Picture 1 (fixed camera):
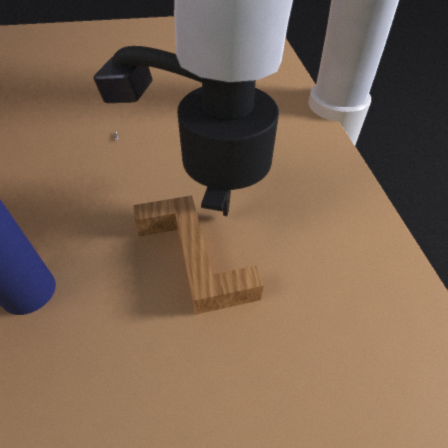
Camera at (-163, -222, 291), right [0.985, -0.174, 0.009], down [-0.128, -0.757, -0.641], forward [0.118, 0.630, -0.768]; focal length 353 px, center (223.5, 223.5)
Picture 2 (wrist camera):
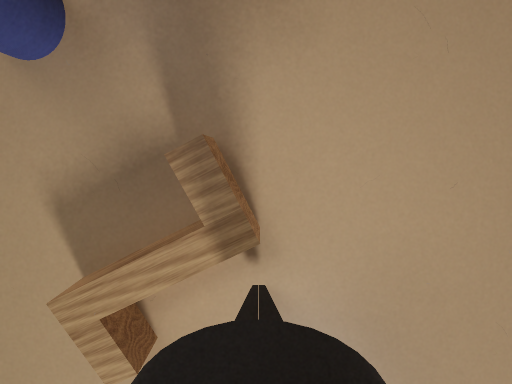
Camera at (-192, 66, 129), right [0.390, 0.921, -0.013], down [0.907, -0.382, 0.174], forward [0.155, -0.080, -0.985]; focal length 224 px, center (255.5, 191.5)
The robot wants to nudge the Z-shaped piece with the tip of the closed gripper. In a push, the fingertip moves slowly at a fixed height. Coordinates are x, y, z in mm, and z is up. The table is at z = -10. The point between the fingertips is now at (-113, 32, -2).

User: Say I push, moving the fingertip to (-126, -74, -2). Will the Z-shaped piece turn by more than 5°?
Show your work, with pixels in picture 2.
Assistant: The push goes from (258, 287) to (106, 327).
In picture 2, it goes mostly left.
The center of mass is at (160, 262). Projected to the push's height, it's at (164, 258).
The push's line passes below the center of mass.
Pushing left, below the center of mass, turns it clockwise.
Answer: Yes

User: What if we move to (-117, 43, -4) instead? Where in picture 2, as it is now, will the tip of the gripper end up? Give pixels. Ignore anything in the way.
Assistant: (272, 276)

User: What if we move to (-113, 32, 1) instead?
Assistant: (258, 290)
